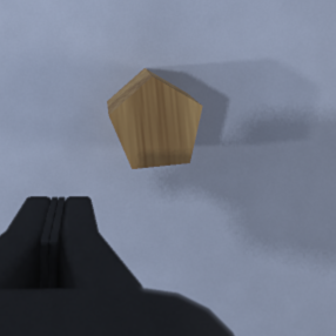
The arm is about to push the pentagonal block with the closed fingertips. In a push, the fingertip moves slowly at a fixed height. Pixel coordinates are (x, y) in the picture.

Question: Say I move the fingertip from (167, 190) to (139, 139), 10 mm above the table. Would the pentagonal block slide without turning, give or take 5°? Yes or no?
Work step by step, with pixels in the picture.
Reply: In the picture, it goes mostly up.
The center of mass is at (152, 117).
The push's line passes left of the center of mass.
Pushing up, left of the center of mass, turns it clockwise.
Answer: No
